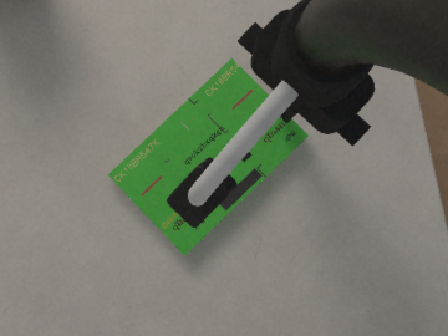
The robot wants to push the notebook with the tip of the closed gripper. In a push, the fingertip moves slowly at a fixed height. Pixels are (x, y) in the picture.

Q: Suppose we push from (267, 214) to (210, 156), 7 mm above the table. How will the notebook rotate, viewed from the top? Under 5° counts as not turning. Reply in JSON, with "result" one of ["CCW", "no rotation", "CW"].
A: {"result": "no rotation"}
